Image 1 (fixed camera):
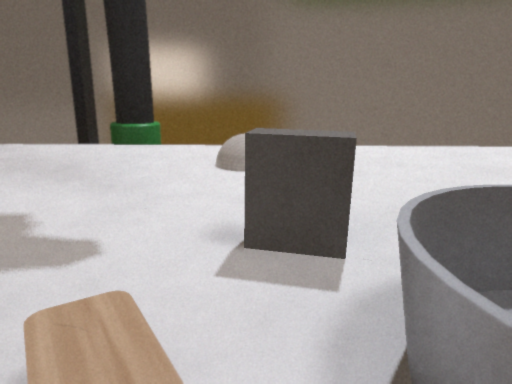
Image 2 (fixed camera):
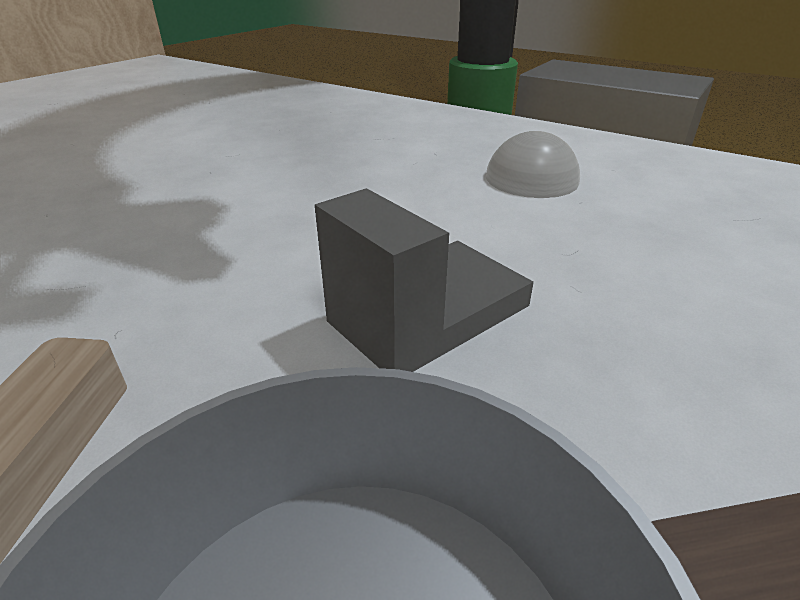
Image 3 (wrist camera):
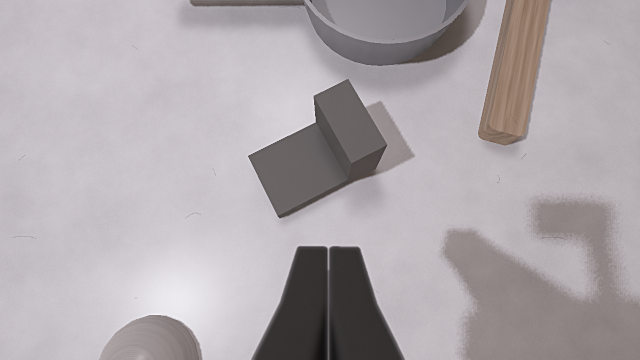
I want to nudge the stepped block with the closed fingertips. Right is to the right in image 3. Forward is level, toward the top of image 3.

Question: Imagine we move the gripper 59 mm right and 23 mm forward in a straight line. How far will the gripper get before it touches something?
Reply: All the way
